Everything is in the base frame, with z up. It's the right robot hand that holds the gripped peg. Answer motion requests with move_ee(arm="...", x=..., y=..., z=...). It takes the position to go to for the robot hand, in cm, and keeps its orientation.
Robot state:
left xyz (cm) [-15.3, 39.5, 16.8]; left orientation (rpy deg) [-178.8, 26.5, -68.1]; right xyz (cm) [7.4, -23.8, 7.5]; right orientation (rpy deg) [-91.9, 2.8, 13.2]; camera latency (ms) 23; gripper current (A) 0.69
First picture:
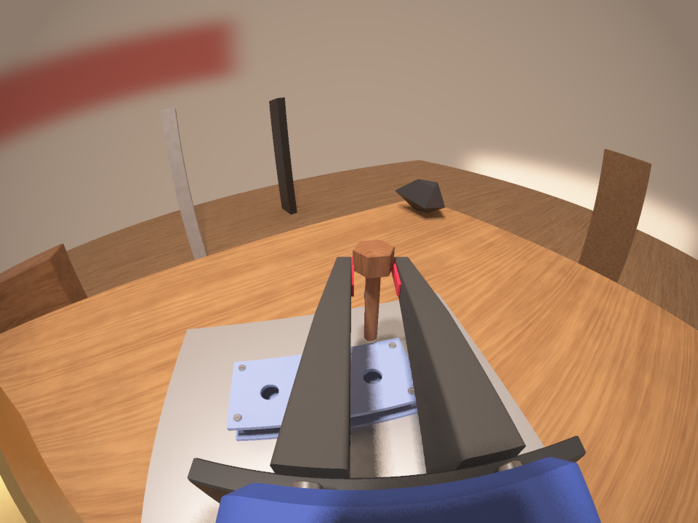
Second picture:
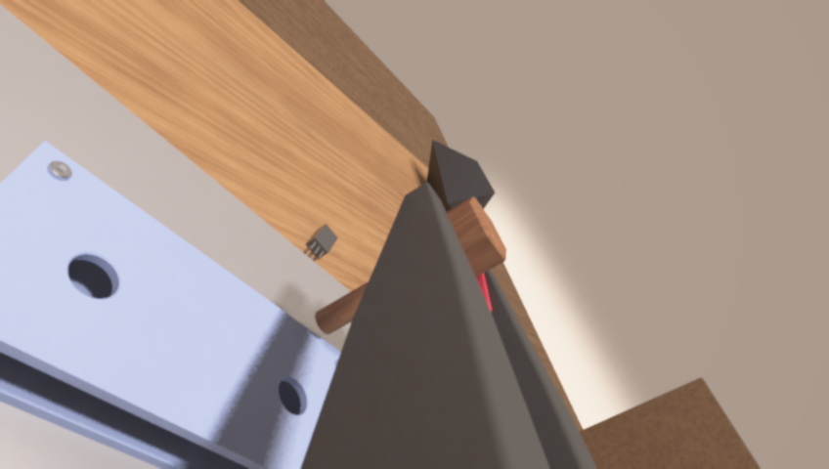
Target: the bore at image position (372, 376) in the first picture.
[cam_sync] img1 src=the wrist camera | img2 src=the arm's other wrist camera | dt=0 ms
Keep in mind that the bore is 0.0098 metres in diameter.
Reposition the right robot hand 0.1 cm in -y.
move_ee(arm="right", x=7.4, y=-23.9, z=7.5)
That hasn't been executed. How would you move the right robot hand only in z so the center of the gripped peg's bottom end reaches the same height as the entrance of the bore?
move_ee(arm="right", x=7.4, y=-23.8, z=7.2)
